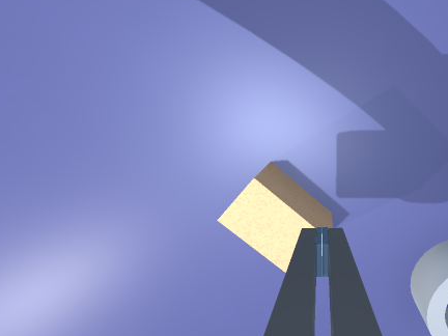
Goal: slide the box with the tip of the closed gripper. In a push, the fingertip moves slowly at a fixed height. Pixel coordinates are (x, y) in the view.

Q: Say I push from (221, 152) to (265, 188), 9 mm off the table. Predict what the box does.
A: It slides along with almost no turn.
